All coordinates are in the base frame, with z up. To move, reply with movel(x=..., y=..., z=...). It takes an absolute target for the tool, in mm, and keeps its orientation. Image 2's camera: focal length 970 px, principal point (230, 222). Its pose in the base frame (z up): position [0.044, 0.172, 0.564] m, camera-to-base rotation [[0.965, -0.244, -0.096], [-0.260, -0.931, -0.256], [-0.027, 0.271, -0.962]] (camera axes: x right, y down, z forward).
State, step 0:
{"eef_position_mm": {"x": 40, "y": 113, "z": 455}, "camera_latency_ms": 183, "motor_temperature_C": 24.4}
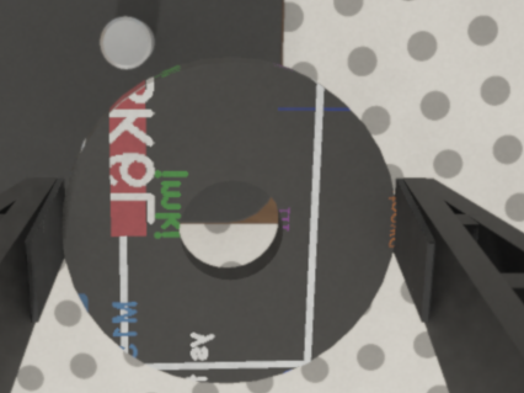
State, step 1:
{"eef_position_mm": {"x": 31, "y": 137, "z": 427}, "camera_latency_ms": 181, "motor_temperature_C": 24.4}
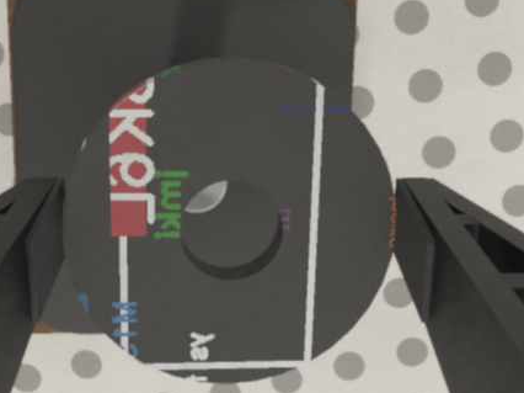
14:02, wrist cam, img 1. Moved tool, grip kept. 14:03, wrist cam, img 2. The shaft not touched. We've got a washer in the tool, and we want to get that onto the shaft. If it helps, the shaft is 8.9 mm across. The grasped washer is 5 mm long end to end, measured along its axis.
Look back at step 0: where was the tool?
{"x": 40, "y": 113, "z": 455}
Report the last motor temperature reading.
24.4 C
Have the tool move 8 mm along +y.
movel(x=31, y=145, z=427)
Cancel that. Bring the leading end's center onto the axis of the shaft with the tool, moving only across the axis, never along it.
movel(x=28, y=143, z=428)
